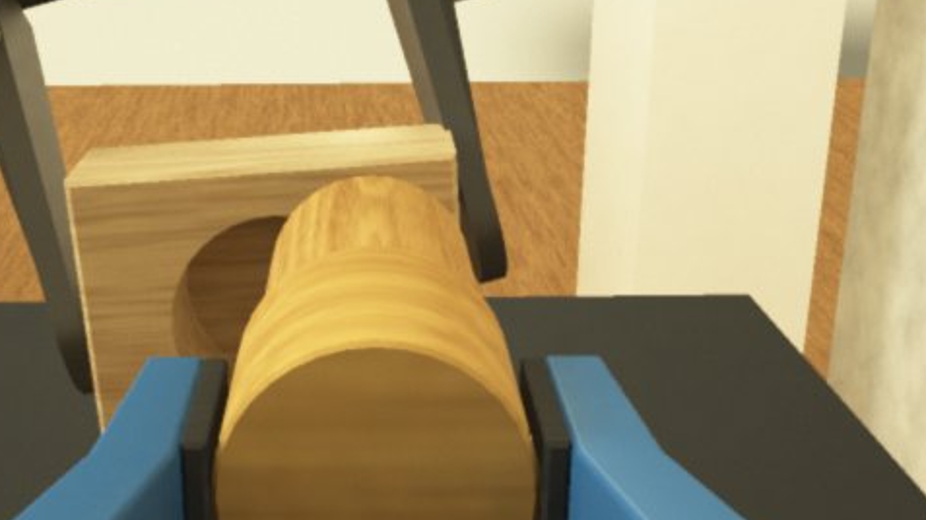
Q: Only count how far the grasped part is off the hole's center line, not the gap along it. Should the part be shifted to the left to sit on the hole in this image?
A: Yes
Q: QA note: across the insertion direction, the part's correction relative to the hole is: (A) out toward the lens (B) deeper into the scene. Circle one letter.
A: B
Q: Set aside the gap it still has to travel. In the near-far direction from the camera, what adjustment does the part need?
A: Move it farther from the camera.
